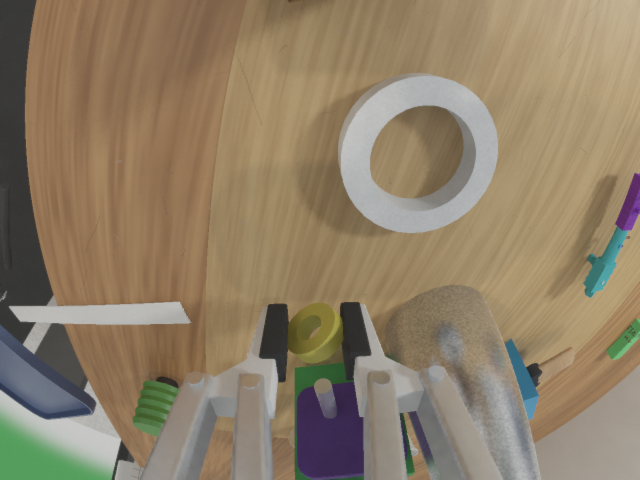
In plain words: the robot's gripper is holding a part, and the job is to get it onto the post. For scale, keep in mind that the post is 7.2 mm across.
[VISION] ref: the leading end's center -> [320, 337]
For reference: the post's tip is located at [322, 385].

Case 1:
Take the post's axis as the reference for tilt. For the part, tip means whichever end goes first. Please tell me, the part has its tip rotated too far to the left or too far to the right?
Too far to the right.

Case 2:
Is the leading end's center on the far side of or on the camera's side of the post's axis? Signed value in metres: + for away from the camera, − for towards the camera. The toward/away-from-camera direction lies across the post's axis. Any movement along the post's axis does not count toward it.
0.002

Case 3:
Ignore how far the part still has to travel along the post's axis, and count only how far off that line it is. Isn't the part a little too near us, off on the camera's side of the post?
No

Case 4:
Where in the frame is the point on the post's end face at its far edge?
[320, 378]

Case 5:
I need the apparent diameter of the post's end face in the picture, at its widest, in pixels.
18 px

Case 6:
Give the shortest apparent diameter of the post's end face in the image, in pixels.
15 px

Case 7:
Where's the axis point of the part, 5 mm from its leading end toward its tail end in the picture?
[312, 330]

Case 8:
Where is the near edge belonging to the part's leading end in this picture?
[325, 360]

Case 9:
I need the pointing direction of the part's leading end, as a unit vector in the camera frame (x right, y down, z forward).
[0.54, 0.67, 0.51]

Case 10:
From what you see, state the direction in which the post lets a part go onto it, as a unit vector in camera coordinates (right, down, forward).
[0.14, 0.80, 0.59]

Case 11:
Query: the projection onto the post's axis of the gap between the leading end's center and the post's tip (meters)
0.031 m

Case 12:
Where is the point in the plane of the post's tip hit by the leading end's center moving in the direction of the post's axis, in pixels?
[330, 379]

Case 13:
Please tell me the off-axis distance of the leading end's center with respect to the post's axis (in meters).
0.004 m
